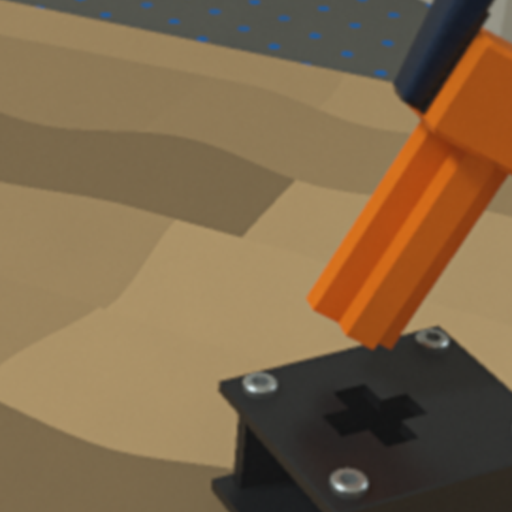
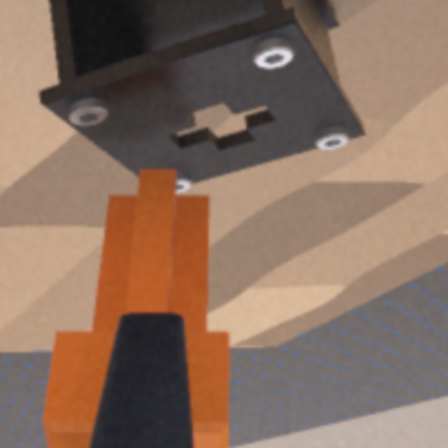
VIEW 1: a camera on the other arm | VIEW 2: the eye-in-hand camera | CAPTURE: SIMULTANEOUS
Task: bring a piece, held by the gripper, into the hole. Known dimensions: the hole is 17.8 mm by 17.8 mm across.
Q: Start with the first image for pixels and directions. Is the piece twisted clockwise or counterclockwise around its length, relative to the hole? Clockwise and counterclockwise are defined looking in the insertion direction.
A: Clockwise
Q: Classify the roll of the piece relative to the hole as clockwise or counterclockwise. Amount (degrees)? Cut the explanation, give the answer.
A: Clockwise, 22 degrees
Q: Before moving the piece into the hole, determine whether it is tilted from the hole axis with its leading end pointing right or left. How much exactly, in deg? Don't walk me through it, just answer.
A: Left, 25 degrees
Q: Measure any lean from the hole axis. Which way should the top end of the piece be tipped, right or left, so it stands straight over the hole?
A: It should be tipped left.
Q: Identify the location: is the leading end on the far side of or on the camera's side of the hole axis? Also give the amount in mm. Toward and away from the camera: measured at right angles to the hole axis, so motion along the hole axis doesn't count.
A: Far side, 11.1 mm
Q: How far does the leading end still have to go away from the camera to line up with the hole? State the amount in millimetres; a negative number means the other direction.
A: -11.1
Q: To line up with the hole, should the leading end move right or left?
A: Right
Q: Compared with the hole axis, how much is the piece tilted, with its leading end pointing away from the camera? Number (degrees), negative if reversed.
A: -18
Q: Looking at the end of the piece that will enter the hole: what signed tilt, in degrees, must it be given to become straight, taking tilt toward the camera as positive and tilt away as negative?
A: -18°
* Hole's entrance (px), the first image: [374, 414]
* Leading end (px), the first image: [348, 323]
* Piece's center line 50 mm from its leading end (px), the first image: [505, 86]
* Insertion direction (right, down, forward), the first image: [0.01, 0.83, 0.55]
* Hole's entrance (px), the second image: [221, 128]
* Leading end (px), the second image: [160, 208]
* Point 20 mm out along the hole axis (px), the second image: [241, 237]
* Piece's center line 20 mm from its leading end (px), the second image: [153, 291]
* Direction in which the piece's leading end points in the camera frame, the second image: [0.00, -0.75, 0.66]
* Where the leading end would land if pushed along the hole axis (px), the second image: [150, 147]
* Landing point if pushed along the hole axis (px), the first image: [341, 374]
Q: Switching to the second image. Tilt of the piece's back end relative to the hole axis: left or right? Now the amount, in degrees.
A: Left, 8 degrees
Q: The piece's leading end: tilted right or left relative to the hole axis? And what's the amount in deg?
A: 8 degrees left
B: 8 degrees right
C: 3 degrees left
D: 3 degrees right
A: B
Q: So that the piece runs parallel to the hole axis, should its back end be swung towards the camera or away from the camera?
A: Away
